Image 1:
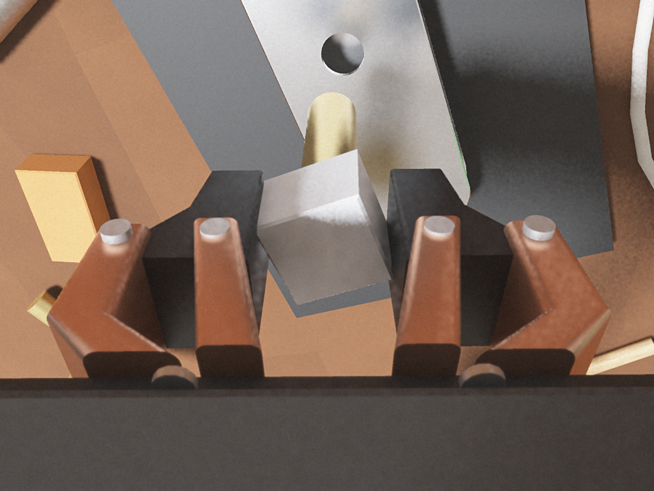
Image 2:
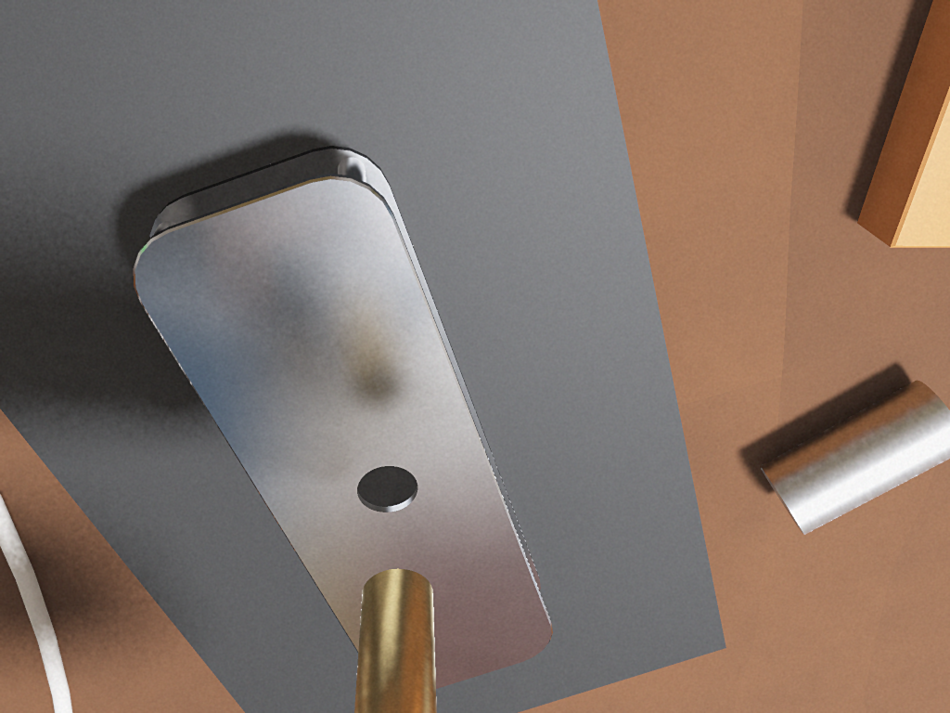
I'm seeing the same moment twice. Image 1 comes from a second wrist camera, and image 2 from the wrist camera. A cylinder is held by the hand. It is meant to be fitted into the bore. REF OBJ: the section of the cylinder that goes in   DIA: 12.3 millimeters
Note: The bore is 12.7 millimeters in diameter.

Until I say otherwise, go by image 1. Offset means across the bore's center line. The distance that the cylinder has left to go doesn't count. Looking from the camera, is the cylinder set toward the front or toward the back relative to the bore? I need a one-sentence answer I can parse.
It is set toward the back.
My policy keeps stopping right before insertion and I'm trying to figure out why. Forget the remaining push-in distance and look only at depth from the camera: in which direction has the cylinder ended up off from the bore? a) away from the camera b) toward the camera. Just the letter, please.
a
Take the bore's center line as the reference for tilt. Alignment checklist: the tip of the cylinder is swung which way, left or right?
left
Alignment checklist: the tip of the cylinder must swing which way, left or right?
right
